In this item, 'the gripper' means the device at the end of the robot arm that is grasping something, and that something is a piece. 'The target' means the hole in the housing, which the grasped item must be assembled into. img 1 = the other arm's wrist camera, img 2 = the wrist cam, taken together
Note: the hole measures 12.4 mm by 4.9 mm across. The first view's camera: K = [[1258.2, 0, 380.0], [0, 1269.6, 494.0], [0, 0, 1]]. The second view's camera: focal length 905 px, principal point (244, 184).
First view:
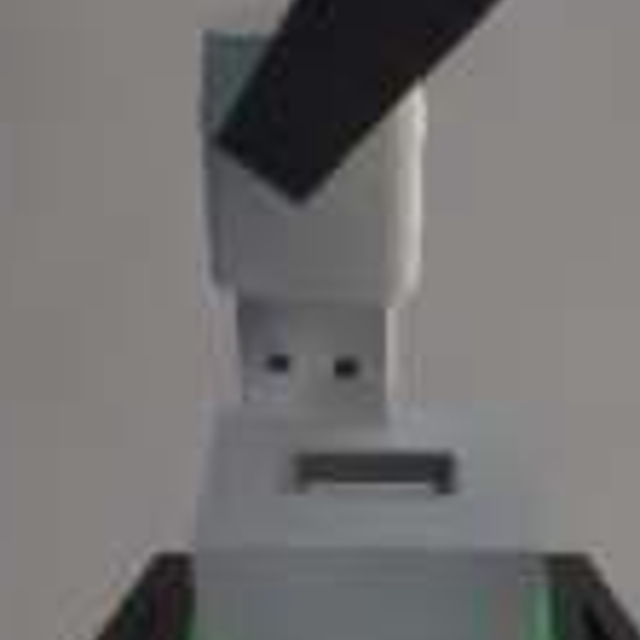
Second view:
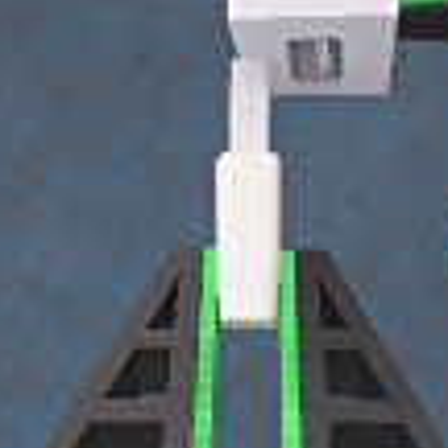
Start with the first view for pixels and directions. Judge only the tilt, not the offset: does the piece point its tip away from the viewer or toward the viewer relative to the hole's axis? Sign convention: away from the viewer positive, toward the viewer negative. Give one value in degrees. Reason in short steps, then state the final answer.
If it were straight, the piece would be seen about 57° from end-on
It's seen about 56° from end-on
Its tail end leans 57 - 56 = 1° toward the viewer, so its tip points away from the viewer
So: 1
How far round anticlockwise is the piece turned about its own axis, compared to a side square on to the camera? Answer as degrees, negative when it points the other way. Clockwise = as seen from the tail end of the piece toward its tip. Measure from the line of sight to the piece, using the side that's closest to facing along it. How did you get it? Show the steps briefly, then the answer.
Across its tip, its midline runs from (247, 404) to (390, 415)
Square to the camera, that would run from (246, 411) to (391, 408)
So it's rolled about 9° clockwise
So: -9
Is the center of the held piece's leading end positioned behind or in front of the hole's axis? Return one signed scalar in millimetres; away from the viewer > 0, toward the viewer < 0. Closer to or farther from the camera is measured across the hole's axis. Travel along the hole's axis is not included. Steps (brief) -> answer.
The first view: tip at (318, 410), hole at (370, 472)
The second view: tip at (250, 76), hole at (315, 60)
Let g be the gap along the axis, d the offset away from the first view's camera, and s the offset to the right in the first view
s ≈ -4.0 mm
In the first view it looks 5.2 mm out along the axis: 0.81 g + 0.59 d + 0.02 s = 5.2
In the second view it looks -8.2 mm across the axis (right is positive): -1.0 d - 0.08 s = -8.2
Solving: g = 0.3 mm, d = 8.5 mm
So: 8.5
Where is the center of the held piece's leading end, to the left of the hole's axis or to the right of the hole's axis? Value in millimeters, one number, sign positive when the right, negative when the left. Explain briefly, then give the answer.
Tip at (318, 410), hole at (370, 472)
Gap along the axis ≈ 0.2 mm
Pushed straight in, it lands at (318, 412)
Its miss has a component of 50.2 px to the left
Scale that way ≈ 12.43 px/mm
Offset = 50.2 / 12.43 = 4.0 mm
So: -4.0
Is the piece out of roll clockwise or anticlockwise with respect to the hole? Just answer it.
clockwise
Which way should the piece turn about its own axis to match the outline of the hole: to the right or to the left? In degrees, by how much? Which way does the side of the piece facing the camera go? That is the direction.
right, 6°
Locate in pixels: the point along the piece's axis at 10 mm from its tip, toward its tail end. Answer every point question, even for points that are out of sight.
(316, 302)
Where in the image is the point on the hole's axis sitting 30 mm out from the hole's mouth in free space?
(368, 87)
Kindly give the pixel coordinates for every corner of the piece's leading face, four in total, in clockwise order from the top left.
(252, 390), (393, 400), (387, 430), (242, 420)
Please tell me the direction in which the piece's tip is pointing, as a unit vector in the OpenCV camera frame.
[-0.01, 0.79, 0.61]
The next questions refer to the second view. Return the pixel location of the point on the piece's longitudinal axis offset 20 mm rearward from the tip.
(249, 230)
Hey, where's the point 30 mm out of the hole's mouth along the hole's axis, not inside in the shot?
(315, 308)
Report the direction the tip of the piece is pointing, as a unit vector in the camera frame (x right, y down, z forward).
[0.01, -0.97, 0.24]
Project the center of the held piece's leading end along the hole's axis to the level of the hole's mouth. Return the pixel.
(250, 74)
